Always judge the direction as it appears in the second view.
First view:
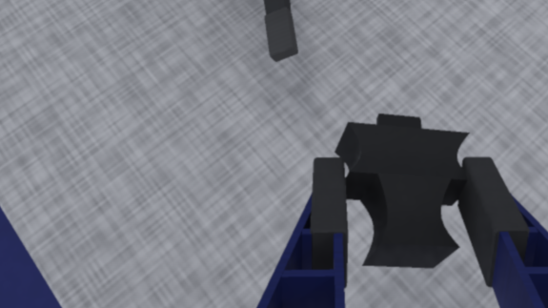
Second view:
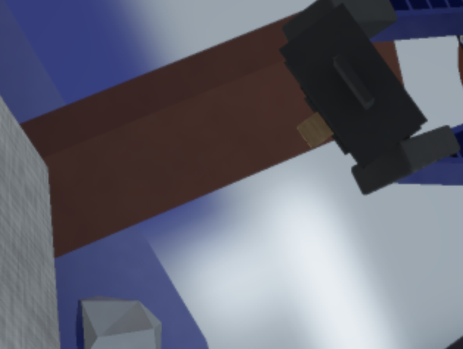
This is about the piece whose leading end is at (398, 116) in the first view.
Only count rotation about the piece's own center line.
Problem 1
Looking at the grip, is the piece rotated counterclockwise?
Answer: Yes
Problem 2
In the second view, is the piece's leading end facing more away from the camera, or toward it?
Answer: Toward
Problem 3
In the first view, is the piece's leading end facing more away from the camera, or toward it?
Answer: Away
